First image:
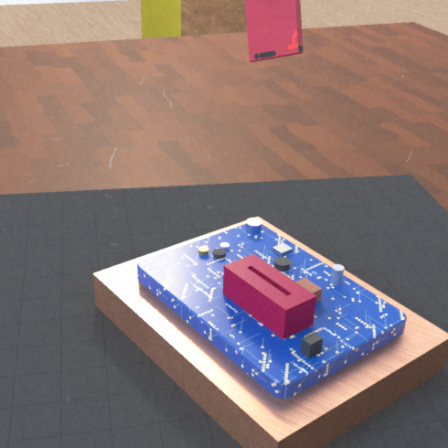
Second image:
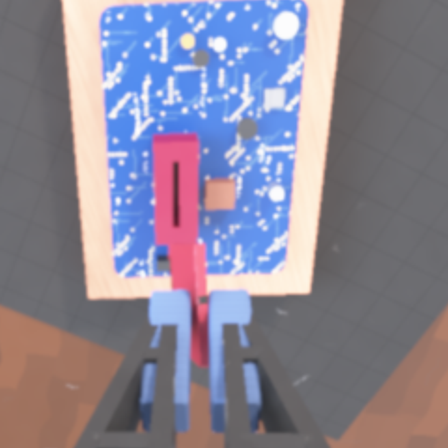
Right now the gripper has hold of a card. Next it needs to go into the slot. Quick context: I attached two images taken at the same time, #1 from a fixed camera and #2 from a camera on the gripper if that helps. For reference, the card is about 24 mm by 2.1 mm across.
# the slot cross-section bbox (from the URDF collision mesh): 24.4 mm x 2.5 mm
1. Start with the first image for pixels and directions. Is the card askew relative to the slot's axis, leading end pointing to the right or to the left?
Right

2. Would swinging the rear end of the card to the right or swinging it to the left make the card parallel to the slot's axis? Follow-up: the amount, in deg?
8 deg right

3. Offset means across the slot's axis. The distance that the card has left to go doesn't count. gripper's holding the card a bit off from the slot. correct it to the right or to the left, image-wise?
to the right

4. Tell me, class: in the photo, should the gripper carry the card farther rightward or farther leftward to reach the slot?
It should carry it farther rightward.

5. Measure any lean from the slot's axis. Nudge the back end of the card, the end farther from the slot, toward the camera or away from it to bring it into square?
Toward the camera
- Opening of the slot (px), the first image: (268, 280)
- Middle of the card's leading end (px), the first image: (275, 57)
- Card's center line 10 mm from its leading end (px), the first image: (273, 26)
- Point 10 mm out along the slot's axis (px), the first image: (270, 258)
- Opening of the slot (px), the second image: (176, 195)
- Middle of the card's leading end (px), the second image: (175, 294)
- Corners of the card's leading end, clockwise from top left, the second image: (168, 244), (176, 243), (183, 342), (174, 343)
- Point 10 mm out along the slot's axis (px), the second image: (177, 203)
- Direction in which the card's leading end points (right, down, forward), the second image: [-0.09, -0.17, 0.98]
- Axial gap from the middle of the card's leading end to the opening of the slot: 87.6 mm
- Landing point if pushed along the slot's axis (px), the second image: (168, 189)
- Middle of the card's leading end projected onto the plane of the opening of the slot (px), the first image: (259, 280)
